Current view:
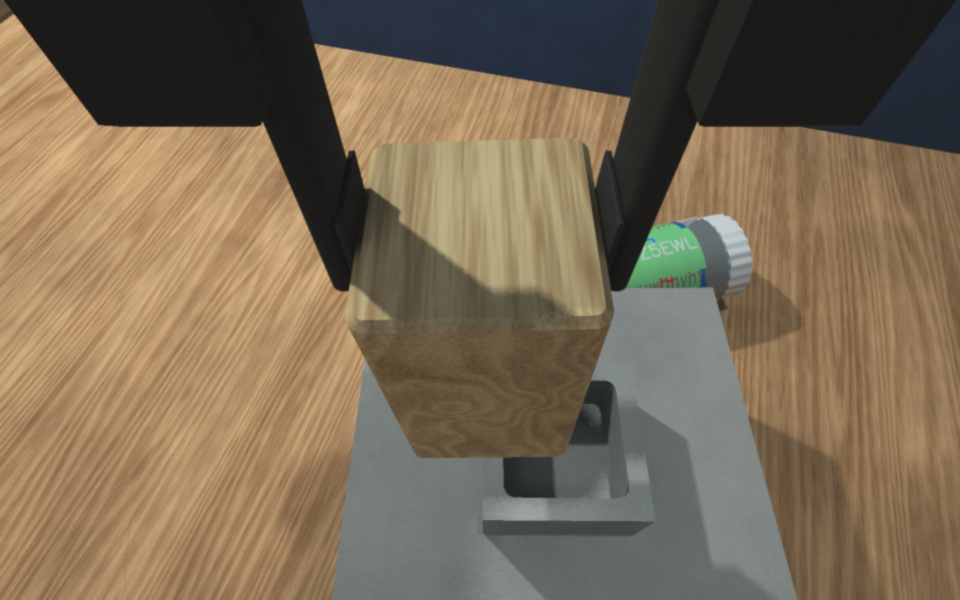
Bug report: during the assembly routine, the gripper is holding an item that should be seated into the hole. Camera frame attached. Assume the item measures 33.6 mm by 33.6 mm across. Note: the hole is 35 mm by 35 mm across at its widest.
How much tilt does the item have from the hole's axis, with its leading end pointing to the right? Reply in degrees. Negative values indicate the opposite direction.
1
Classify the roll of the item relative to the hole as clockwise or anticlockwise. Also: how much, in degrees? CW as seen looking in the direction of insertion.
anticlockwise, 1°
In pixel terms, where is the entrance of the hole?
(562, 435)
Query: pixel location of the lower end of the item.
(489, 386)
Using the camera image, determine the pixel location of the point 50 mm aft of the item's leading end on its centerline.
(480, 259)
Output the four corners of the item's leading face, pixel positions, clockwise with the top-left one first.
(425, 328), (551, 326), (561, 452), (418, 454)
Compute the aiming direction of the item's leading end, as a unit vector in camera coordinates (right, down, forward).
[0.04, 0.53, 0.85]
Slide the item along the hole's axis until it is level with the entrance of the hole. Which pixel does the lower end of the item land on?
(489, 435)
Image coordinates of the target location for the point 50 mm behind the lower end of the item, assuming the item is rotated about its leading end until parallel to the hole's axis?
(488, 258)
